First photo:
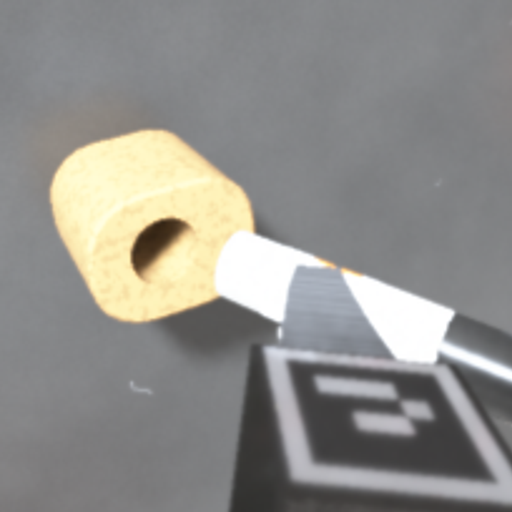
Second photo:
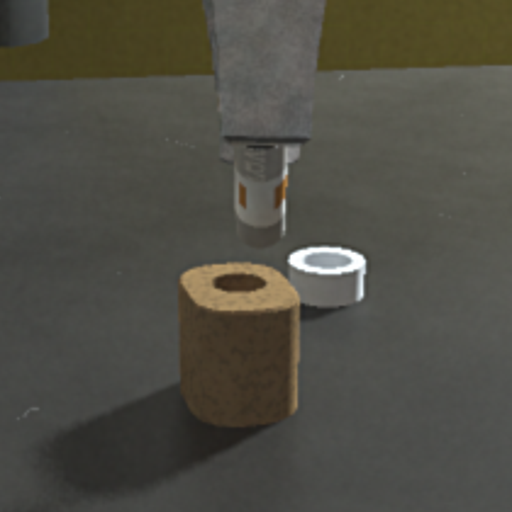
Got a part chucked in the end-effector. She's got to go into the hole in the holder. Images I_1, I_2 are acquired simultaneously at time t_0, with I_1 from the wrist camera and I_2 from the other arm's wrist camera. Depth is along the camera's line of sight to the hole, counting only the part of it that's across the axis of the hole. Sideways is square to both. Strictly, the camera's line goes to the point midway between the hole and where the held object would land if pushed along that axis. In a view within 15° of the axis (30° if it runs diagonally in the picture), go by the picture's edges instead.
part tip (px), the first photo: (231, 262)
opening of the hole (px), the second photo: (238, 282)
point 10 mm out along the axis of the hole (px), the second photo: (238, 240)

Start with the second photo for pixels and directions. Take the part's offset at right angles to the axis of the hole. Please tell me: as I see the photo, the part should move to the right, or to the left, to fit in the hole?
To the left

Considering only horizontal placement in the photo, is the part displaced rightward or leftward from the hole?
It's displaced rightward.

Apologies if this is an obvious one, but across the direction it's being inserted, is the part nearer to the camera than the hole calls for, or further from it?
nearer

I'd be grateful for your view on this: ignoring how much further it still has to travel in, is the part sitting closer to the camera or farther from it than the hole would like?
closer
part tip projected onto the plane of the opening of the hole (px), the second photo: (259, 291)
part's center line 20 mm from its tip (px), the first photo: (354, 313)
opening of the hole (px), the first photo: (164, 251)
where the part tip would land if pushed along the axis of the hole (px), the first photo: (195, 224)
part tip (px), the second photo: (260, 229)

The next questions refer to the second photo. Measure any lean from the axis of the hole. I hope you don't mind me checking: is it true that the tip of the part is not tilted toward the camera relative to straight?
Yes

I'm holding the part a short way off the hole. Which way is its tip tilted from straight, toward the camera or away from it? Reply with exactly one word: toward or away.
away
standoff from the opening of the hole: 14 mm
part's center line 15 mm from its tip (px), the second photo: (260, 185)
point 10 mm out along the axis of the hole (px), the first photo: (187, 279)

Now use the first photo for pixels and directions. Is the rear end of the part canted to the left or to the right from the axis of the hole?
right

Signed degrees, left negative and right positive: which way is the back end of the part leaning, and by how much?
+24°
